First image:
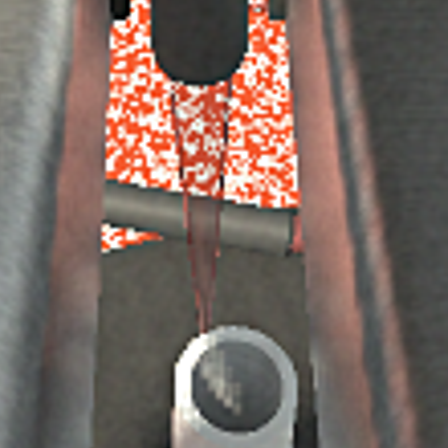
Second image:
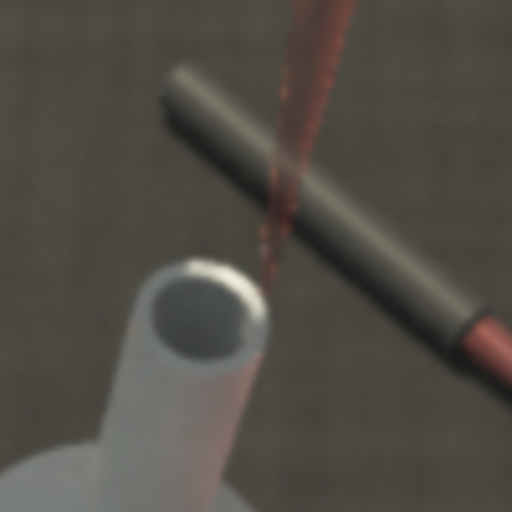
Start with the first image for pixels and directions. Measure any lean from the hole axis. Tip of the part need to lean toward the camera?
Yes
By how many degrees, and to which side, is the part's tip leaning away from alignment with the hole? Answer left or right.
2 degrees, right
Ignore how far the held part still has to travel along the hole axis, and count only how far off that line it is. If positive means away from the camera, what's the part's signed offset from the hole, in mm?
+3.6 mm
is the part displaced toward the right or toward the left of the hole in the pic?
toward the left
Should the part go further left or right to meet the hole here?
right
